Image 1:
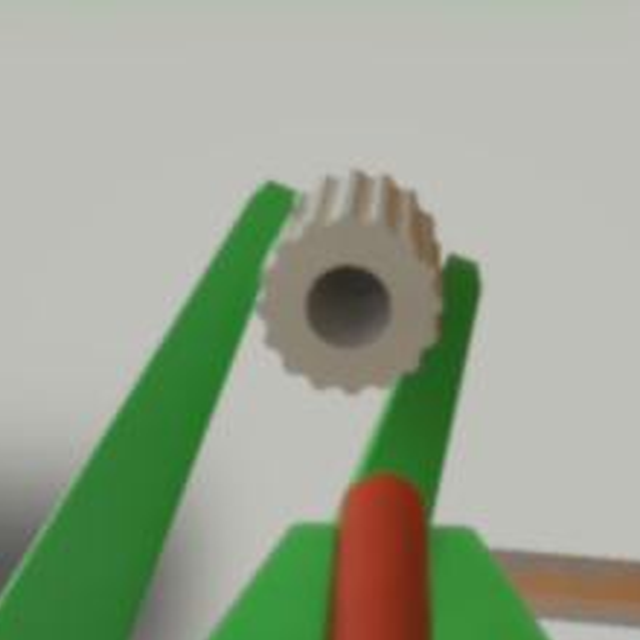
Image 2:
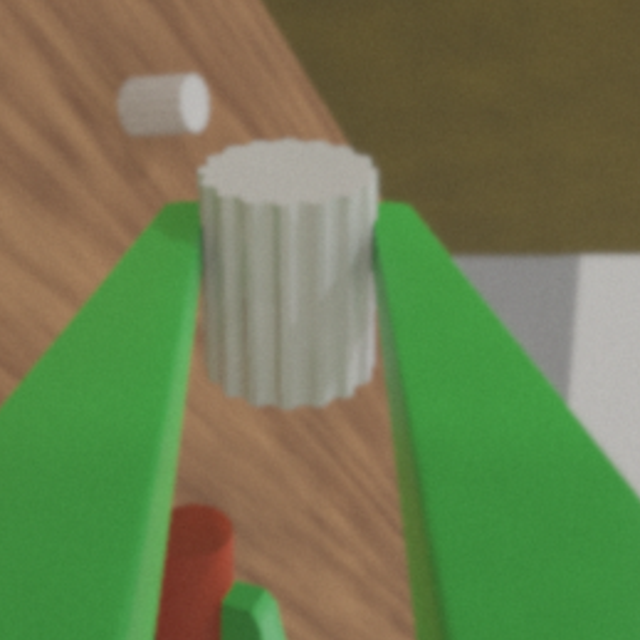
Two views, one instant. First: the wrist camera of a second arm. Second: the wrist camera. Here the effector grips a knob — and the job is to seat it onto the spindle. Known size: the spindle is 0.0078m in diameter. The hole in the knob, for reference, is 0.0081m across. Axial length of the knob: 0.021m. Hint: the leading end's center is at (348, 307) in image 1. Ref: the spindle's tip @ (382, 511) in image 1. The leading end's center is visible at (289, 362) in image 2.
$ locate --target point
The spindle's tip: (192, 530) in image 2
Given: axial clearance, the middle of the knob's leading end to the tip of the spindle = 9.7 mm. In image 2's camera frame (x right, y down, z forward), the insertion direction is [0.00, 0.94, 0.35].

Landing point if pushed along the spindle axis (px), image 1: (345, 338)
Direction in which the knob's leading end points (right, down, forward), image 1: [-0.05, 0.40, -0.92]
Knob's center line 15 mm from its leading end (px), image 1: (355, 266)
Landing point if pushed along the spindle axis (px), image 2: (288, 443)
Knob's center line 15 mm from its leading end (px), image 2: (287, 228)
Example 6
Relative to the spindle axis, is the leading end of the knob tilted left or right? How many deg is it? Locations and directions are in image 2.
Right, 1 degree
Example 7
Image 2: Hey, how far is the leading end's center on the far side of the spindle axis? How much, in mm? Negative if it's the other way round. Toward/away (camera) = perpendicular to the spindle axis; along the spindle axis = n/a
13.5
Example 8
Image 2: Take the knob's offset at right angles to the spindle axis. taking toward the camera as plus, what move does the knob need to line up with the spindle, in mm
+13.5 mm
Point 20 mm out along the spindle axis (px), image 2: (187, 344)
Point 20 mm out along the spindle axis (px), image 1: (384, 433)
